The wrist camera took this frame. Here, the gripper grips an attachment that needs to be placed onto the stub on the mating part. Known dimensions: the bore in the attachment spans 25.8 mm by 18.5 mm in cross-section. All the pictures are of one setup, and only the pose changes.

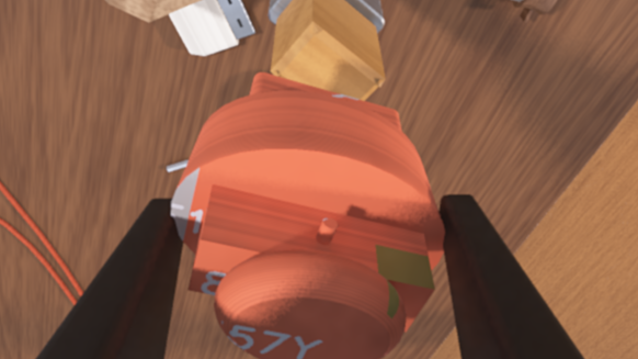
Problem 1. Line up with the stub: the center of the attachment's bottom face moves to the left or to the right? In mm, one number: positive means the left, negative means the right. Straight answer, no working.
-3.9
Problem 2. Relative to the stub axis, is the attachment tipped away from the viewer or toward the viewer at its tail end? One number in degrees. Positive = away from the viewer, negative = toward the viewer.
0.0
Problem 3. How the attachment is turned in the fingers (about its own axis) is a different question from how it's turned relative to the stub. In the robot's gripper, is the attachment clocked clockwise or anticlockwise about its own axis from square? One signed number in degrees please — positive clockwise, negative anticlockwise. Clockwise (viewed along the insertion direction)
+18.5
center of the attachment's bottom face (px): (313, 137)
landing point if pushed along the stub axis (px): (313, 78)

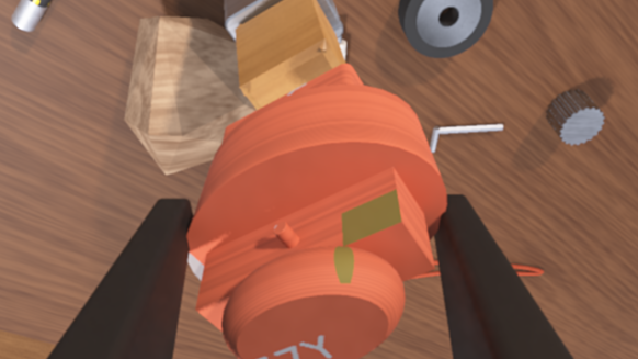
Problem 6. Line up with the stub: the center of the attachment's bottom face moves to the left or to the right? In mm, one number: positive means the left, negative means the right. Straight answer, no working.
+0.8
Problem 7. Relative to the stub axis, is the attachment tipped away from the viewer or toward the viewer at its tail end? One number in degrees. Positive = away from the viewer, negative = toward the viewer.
-3.0
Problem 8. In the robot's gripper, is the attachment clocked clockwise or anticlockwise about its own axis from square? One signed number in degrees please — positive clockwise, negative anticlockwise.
-30.5
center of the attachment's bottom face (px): (312, 137)
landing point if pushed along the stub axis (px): (300, 83)

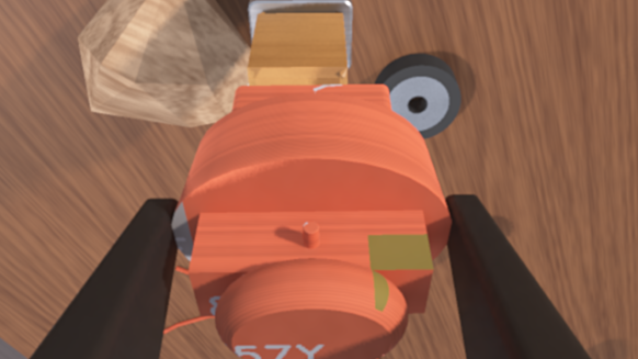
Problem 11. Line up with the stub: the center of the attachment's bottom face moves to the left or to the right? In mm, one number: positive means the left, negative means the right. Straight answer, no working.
+3.7
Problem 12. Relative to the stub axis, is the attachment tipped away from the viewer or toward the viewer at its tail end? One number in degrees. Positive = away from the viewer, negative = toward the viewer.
+3.2
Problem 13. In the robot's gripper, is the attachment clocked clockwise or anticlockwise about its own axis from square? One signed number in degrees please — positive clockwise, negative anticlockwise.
0.0
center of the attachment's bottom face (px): (313, 132)
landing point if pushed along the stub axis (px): (313, 86)

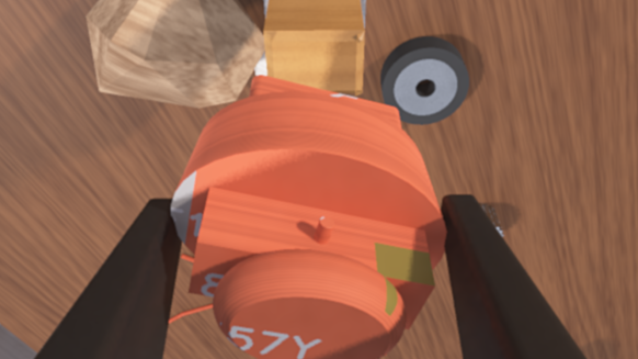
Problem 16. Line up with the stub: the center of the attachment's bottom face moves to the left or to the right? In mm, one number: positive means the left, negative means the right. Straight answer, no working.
0.0
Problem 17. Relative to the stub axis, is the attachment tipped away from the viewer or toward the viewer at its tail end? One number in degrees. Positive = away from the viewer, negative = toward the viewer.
-0.3
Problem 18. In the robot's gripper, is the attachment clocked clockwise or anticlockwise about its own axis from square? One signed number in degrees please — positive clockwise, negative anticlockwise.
+15.8
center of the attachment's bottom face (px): (314, 137)
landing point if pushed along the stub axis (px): (314, 81)

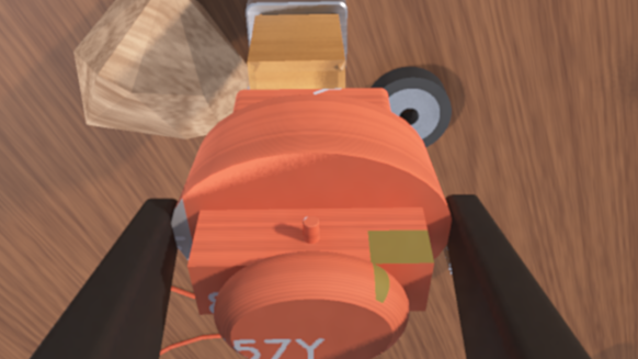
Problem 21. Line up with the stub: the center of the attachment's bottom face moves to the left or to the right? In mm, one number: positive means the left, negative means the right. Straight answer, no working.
+3.5
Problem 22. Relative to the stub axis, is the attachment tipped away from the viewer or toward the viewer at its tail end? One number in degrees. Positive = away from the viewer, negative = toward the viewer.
+3.1
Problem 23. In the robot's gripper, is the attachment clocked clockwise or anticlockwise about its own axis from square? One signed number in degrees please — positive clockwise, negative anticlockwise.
0.0
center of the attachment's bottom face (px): (313, 137)
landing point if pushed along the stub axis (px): (311, 88)

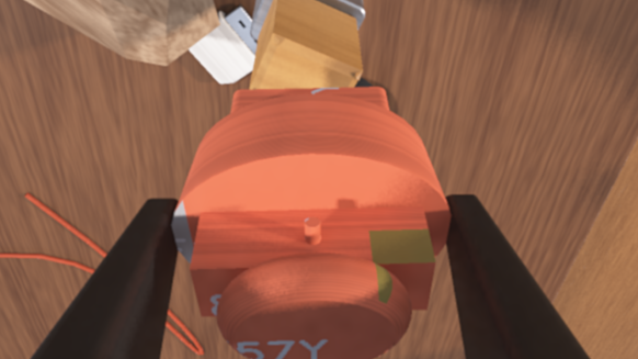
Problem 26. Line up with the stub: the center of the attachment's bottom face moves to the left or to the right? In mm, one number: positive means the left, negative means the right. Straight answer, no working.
+1.7
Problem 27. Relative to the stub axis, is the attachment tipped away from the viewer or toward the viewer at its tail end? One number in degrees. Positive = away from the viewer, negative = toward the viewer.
+0.5
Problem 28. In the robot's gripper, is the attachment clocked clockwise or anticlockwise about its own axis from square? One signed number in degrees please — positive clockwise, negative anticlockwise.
0.0
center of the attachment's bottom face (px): (311, 136)
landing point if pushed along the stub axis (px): (311, 80)

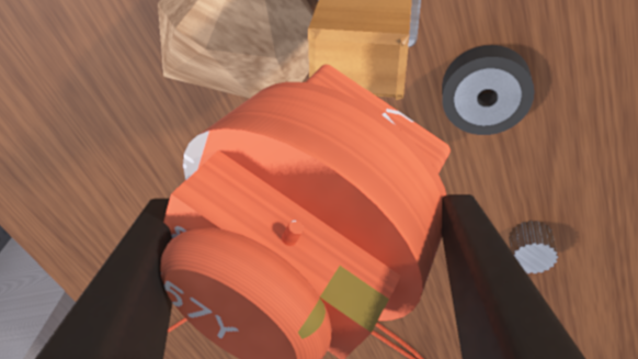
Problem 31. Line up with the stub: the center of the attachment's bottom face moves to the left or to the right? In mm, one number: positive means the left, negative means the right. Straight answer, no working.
+5.0
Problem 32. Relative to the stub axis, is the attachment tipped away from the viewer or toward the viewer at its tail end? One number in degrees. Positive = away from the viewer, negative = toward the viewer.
+2.4
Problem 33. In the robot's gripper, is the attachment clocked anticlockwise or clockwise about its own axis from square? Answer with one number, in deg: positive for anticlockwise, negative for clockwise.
-23.8
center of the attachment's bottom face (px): (364, 143)
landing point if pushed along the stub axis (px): (373, 83)

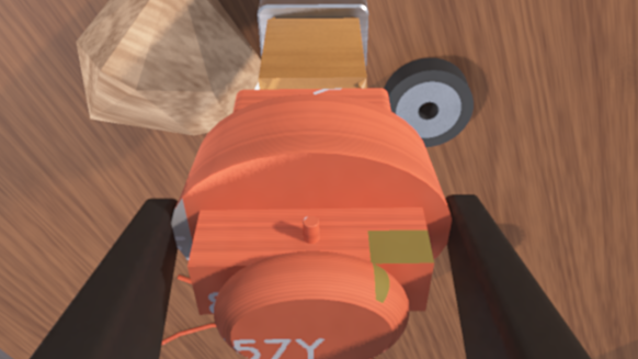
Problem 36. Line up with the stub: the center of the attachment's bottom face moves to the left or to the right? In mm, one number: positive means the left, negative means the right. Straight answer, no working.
0.0
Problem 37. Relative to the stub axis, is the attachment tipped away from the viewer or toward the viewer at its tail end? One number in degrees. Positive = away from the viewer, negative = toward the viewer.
0.0
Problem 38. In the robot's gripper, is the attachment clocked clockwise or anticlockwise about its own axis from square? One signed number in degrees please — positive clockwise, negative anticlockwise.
0.0
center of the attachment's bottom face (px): (313, 137)
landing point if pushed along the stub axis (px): (313, 115)
